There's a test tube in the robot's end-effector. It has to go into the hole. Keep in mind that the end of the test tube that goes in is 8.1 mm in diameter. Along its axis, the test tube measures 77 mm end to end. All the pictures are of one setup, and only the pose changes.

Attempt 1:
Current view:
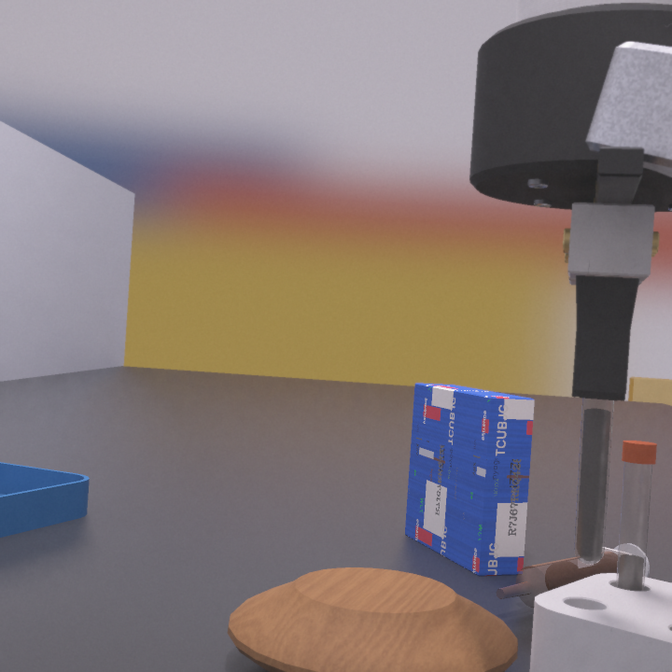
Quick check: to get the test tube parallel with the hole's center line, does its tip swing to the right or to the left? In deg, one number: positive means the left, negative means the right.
0
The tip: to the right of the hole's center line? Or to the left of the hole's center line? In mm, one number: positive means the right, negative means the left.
0.0
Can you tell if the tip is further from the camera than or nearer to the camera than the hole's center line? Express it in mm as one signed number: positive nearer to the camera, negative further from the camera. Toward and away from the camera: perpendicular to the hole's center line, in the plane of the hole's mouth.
1.9
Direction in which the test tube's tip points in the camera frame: [-0.01, 0.98, 0.19]

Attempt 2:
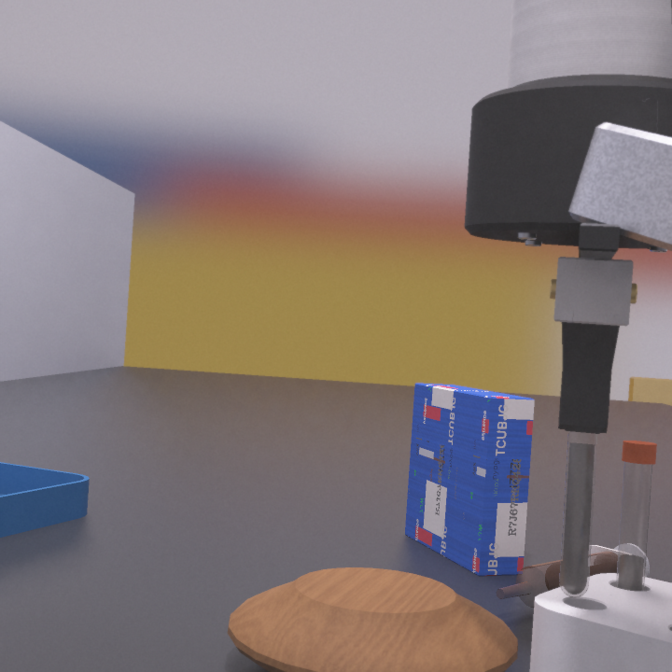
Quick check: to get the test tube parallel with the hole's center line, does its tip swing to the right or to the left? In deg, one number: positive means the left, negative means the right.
1
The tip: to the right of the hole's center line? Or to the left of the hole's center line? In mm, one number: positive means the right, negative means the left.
-3.4
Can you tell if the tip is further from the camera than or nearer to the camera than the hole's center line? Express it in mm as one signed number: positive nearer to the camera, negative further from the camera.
-2.5
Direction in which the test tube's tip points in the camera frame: [-0.08, 0.99, -0.09]

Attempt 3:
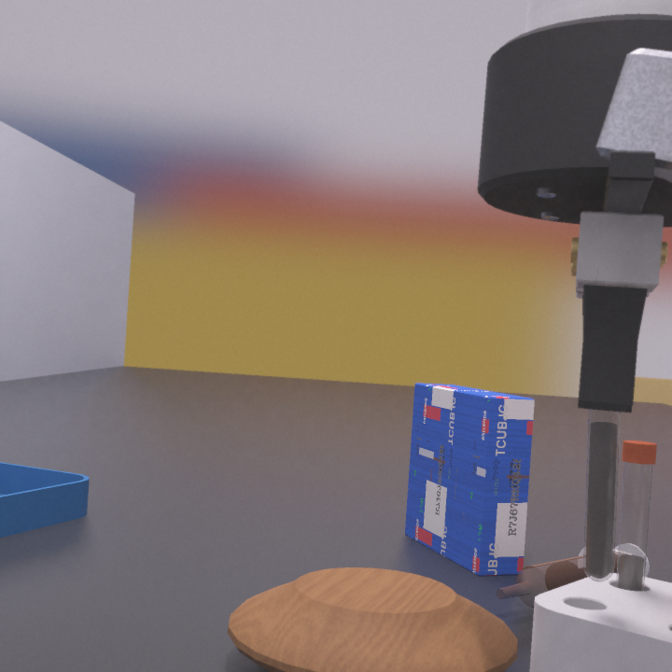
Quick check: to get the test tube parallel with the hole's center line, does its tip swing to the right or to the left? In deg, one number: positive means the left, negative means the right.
2
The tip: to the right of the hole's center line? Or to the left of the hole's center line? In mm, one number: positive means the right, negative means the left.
2.9
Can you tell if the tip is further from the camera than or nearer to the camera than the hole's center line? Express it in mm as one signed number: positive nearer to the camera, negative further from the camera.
6.2
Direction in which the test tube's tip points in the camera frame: [0.00, 0.99, 0.13]

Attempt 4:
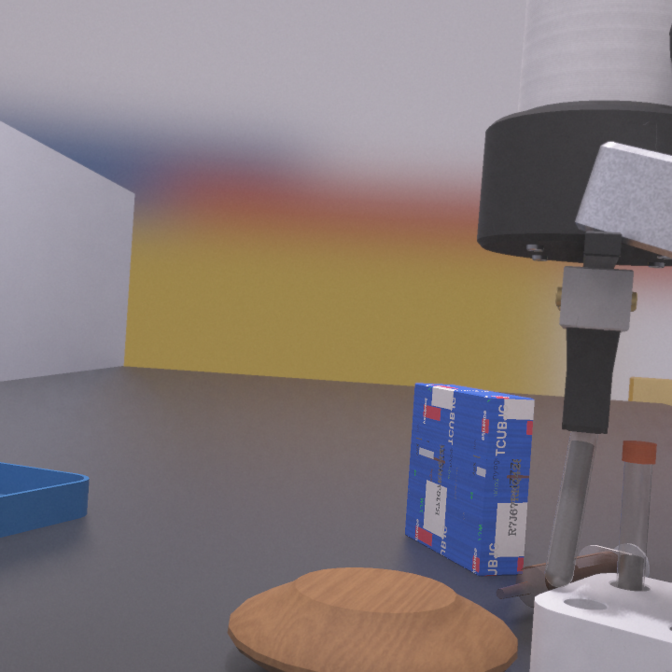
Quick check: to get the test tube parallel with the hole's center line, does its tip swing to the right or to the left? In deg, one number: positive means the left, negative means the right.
-6
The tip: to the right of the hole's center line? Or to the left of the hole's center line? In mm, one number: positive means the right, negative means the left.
-8.2
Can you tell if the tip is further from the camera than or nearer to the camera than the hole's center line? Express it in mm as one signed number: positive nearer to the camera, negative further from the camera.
-9.2
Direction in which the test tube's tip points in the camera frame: [-0.24, 0.93, -0.27]

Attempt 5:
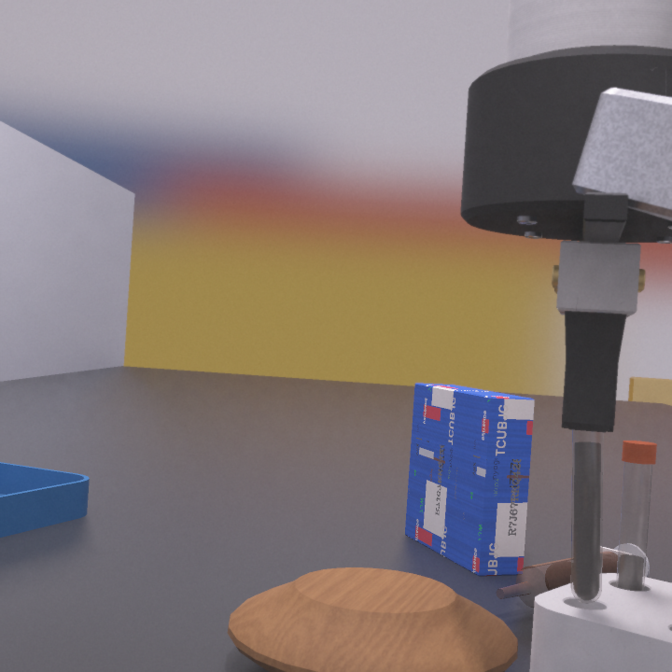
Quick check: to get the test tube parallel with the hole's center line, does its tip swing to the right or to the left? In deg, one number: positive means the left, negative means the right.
3
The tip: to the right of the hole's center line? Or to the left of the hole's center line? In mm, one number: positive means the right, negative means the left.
0.2
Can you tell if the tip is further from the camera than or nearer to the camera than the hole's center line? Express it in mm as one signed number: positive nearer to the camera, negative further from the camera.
7.8
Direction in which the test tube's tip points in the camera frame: [0.00, 1.00, 0.02]
